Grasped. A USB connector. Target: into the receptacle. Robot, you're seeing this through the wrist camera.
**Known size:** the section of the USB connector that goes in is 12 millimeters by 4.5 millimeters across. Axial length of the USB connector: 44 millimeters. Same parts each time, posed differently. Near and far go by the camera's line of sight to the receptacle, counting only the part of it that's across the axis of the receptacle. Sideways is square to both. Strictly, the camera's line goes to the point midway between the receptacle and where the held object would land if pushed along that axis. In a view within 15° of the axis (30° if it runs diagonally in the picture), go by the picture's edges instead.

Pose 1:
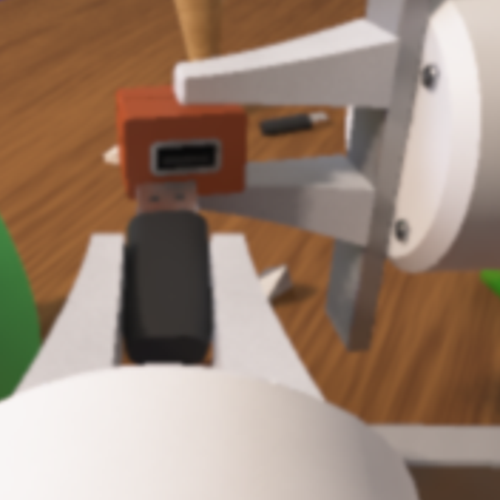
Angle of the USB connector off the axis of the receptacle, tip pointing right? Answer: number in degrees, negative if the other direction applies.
12
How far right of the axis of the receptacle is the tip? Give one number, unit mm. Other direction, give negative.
-6.1
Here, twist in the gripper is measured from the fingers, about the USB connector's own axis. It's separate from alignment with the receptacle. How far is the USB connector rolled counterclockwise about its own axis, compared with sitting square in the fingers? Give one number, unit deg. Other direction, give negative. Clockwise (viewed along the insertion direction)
5
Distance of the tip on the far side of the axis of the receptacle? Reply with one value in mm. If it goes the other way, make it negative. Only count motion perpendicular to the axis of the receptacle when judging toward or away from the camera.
4.7
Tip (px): [167, 190]
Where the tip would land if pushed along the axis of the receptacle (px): [166, 186]

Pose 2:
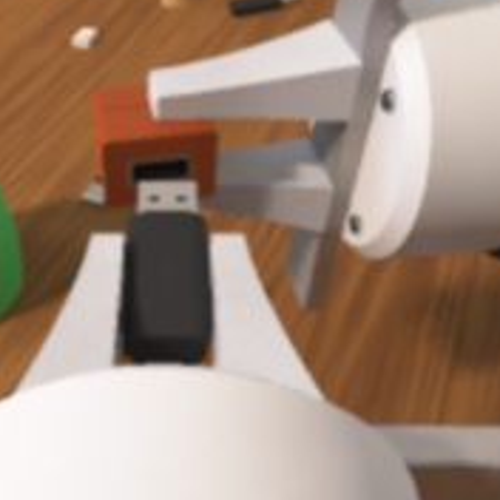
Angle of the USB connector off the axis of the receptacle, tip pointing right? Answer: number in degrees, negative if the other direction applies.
10
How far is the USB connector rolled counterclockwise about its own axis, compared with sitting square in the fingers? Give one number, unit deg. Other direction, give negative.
0
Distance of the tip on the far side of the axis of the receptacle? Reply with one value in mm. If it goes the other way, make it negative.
-2.9
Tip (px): [167, 190]
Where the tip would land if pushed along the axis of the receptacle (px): [158, 160]

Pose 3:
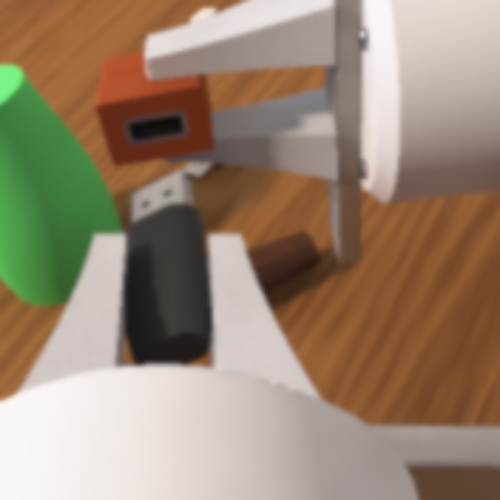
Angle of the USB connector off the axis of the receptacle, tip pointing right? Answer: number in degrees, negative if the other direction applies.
-3
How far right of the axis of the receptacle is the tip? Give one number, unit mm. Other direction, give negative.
1.4
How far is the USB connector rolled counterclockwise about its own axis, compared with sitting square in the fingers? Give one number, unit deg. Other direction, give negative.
32
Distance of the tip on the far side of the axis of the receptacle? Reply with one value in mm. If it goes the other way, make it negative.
-2.5
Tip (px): [161, 188]
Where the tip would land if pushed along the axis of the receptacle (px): [162, 119]

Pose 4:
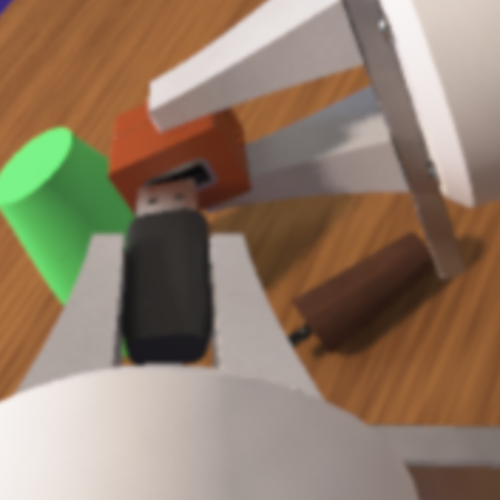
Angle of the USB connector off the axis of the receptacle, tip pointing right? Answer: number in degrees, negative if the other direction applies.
0
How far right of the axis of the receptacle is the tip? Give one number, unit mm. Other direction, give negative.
-2.4
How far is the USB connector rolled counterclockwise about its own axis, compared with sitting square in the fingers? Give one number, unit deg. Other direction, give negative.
12
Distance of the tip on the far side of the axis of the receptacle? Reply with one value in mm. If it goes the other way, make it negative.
0.8
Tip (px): [168, 191]
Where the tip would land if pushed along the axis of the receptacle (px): [168, 185]
